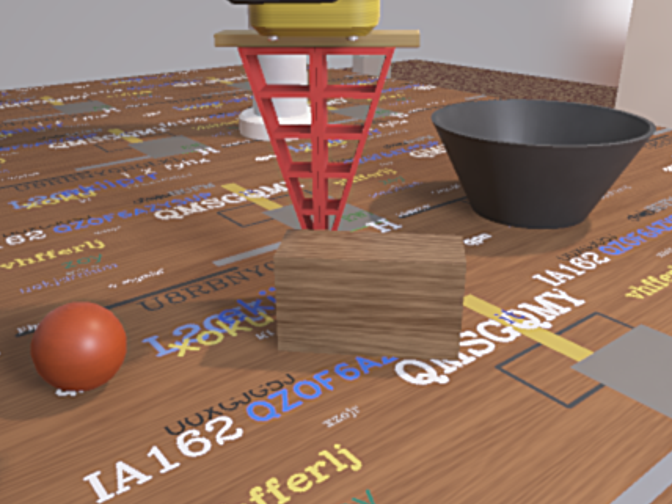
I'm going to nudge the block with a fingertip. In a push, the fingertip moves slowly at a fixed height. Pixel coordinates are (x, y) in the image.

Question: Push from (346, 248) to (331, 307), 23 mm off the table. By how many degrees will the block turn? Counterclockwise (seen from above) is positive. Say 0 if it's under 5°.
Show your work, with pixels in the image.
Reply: In the image, it goes mostly down.
The center of mass is at (370, 293).
The push's line passes left of the center of mass.
Pushing down, left of the center of mass, turns it counterclockwise.
Answer: 40
